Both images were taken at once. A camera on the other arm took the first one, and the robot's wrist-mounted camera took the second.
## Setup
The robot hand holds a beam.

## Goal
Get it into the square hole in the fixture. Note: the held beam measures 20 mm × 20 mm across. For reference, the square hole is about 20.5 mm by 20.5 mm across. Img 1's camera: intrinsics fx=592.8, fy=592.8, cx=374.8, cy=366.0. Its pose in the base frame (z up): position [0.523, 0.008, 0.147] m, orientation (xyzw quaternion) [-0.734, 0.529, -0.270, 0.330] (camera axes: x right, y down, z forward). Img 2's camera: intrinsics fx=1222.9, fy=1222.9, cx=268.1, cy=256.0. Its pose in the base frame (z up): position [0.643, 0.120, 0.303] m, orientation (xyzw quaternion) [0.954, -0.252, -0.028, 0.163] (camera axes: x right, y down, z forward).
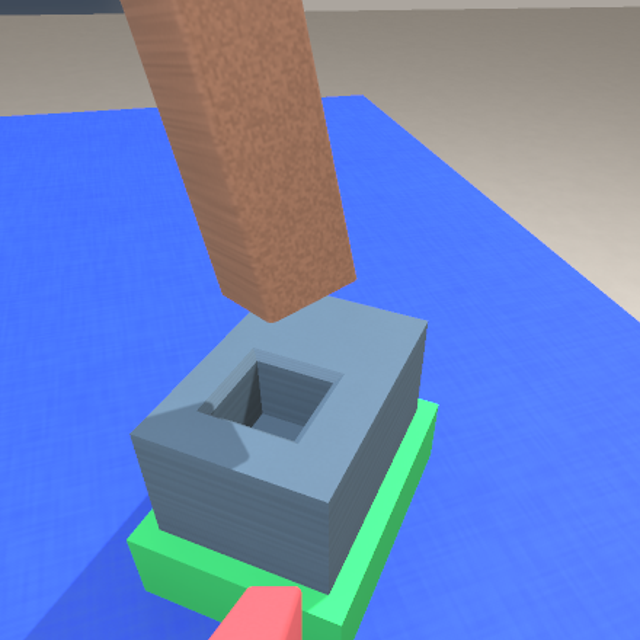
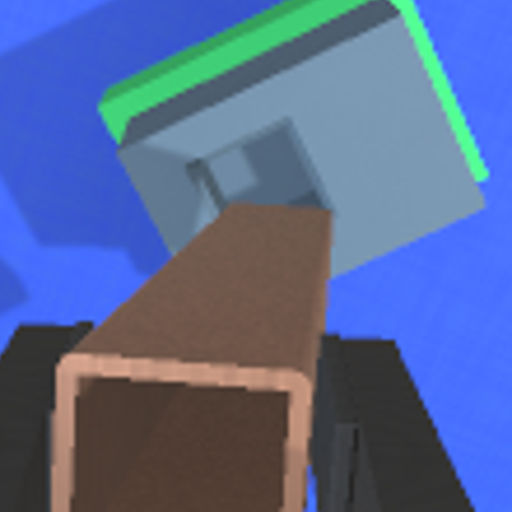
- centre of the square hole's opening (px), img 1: [273, 391]
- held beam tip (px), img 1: [288, 286]
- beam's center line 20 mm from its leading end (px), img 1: [260, 184]
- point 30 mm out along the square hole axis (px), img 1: [264, 277]
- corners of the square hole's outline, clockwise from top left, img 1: [256, 354], [333, 376], [293, 434], [209, 407]
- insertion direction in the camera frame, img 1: [-0.05, 0.77, 0.64]
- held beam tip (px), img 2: [277, 258]
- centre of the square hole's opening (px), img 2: [261, 191]
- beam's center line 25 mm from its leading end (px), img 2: [268, 278]
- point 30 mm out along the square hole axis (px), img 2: [265, 235]
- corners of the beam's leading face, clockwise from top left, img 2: [228, 201], [334, 209], [326, 314], [221, 306]
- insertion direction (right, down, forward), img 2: [-0.03, -0.32, 0.95]
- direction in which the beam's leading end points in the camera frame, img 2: [0.07, -0.13, 0.99]
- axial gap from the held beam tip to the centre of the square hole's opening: 29.4 mm
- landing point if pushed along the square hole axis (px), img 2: [272, 213]
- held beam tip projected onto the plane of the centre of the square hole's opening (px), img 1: [294, 398]
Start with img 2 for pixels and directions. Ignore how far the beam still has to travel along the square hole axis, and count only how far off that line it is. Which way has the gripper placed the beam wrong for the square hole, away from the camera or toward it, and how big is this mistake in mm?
Away from the camera, 4.9 mm.
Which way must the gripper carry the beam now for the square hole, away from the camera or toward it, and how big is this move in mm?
Toward the camera, 4.9 mm.
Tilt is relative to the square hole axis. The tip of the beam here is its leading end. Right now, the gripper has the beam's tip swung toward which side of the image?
Right
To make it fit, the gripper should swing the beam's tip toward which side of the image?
Left
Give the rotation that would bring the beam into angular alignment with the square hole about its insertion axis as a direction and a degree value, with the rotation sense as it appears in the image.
anticlockwise 29 deg
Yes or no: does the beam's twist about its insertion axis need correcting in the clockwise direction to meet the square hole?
No
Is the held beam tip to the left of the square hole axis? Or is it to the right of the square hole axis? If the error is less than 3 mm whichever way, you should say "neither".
neither
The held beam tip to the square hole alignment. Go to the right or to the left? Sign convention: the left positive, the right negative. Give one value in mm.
1.8
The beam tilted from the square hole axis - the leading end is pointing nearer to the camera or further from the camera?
further
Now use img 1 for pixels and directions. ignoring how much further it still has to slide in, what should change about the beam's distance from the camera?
make it farther
